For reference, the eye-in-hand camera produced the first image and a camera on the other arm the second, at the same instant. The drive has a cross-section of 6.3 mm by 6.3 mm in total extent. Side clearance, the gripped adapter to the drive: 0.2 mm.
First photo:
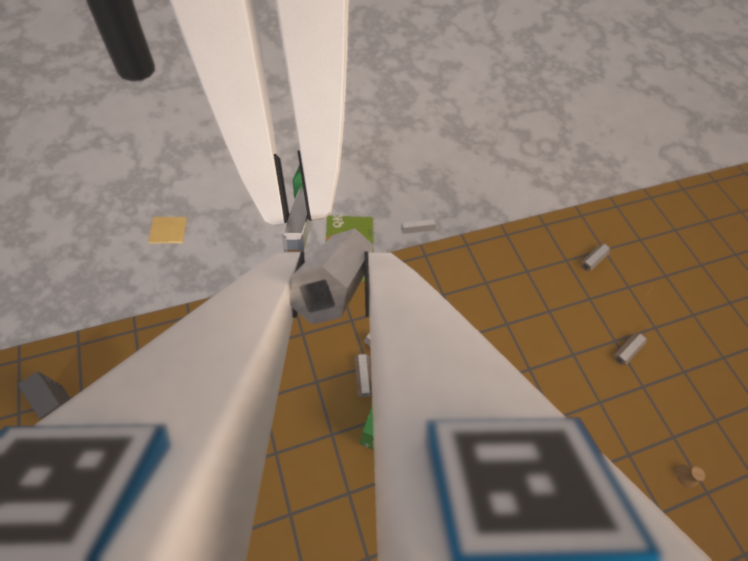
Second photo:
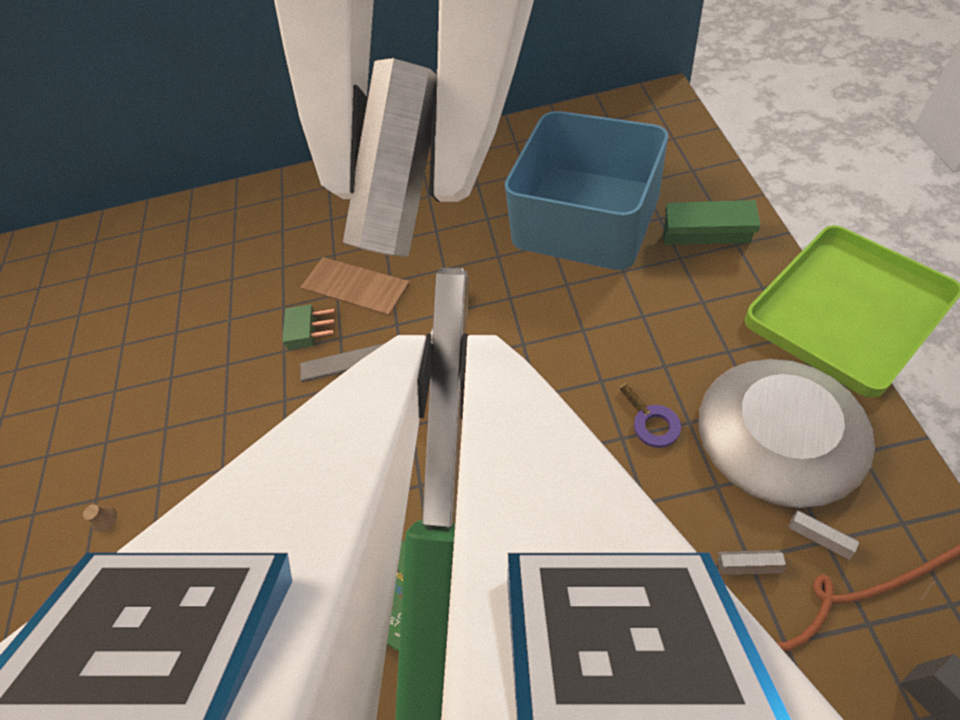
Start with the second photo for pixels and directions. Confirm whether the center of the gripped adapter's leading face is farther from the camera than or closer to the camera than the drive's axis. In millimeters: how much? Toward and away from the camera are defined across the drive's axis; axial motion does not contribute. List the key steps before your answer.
The second photo: leading end at (375, 250), drive at (453, 269)
The first photo: leading end at (350, 251), drive at (292, 244)
Let g be the gap along the axis, d the offset away from the second photo's camera, and s the offset to the right in the second photo
s ≈ -16.9 mm
In the second photo it looks 3.1 mm out along the axis: 0.99 g - 0.13 d - 0.01 s = 3.1
In the first photo it looks -3.2 mm out along the axis: 0.42 g + 0.76 d + 0.5 s = -3.2
Solving: g = 3.6 mm, d = 4.9 mm
Final answer: 4.9 mm farther
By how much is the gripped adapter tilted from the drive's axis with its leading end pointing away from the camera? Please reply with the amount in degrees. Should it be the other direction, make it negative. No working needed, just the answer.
11
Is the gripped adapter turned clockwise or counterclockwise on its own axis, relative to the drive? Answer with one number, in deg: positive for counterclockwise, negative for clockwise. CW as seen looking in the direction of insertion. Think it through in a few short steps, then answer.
Across its leading end, its midline runs from (344, 243) to (406, 256)
Matched to the drive, that would run from (346, 243) to (405, 257)
So it's rolled about 19° counterclockwise
Final answer: 19
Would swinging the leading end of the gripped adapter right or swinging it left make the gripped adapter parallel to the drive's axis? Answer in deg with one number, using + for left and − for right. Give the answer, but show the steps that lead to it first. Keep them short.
Leading end at (375, 250)
30 mm back along its center line: (402, 109)
If it were straight, that would be at (383, 113)
The difference has a component of 20.0 px right
At about 4.71 px/mm, that's 20.0 / 4.71 = 4.2 mm
Its rear end leans asin(4.2 / 30) = 8° that way, so its leading end points left
Final answer: -8
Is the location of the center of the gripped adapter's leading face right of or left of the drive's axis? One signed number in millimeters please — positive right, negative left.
-16.9
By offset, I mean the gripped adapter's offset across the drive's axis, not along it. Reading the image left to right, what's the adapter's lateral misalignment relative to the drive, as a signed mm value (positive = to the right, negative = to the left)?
-16.9 mm
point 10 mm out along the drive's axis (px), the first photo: (288, 258)
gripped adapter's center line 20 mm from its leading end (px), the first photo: (335, 272)
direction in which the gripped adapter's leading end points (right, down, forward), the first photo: [0.15, -0.32, 0.93]
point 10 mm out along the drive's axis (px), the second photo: (456, 222)
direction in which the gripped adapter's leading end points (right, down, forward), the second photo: [-0.22, 0.96, 0.19]
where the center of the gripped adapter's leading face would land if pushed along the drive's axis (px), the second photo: (375, 266)
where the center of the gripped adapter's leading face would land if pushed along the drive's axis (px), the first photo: (351, 246)
